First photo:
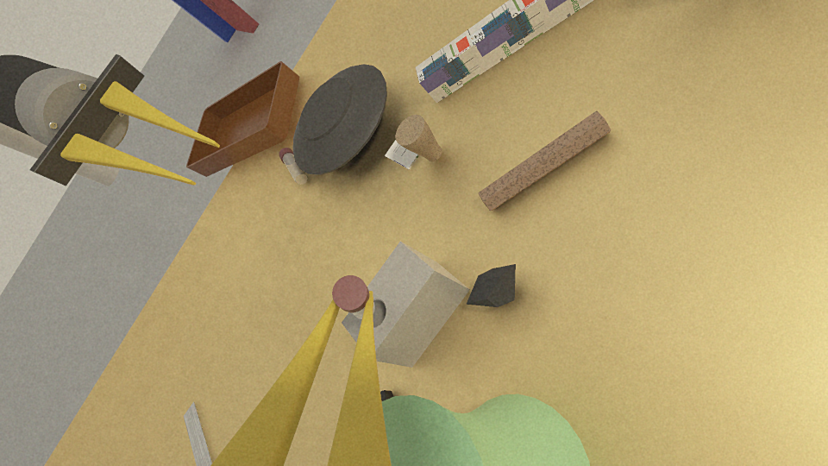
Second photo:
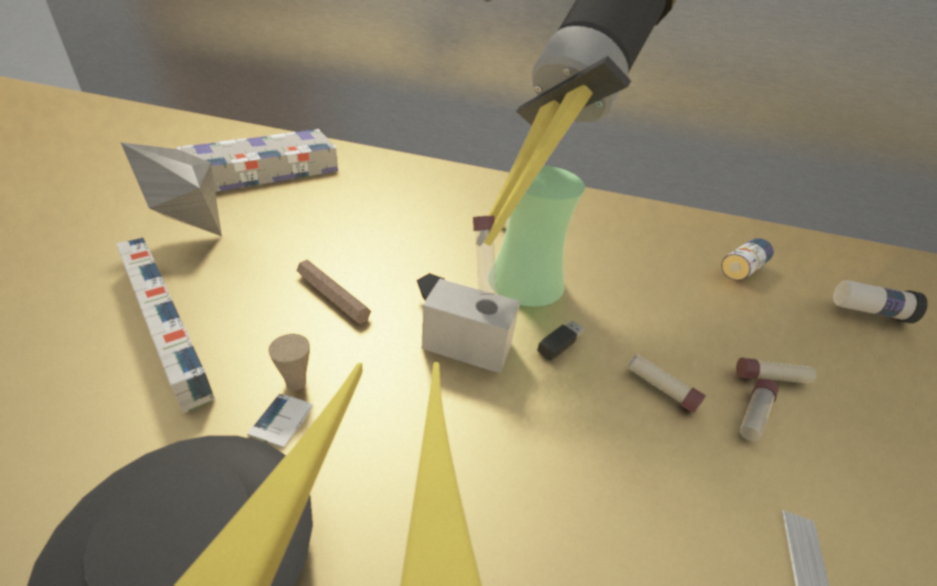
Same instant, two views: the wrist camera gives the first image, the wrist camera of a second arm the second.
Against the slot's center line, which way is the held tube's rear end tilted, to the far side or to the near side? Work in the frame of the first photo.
near side

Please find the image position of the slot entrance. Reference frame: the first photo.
(374,313)

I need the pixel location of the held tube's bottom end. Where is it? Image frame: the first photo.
(364,308)

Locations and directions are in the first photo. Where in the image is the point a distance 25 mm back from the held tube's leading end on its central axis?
(357,301)

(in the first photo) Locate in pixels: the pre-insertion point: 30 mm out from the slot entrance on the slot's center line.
(336,300)

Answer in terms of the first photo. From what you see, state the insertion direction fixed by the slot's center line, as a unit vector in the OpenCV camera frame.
[0.56, 0.35, 0.75]

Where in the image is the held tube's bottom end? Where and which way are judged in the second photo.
(487,294)

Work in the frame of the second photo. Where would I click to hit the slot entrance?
(487,306)

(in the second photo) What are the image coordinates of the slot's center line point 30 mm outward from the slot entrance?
(492,270)

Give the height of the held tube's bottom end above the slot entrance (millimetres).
10 mm

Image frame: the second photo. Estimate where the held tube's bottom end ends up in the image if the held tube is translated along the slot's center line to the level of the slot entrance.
(485,305)

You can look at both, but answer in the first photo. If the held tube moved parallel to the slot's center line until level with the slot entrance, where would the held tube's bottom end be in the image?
(376,312)
